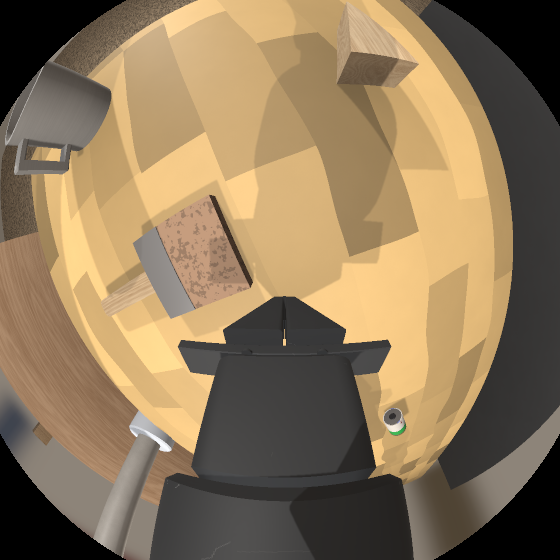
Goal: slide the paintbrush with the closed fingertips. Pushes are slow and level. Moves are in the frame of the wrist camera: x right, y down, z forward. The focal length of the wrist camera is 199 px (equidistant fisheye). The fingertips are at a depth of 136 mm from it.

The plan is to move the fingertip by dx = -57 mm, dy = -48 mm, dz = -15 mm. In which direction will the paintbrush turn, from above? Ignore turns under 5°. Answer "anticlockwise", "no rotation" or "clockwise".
anticlockwise
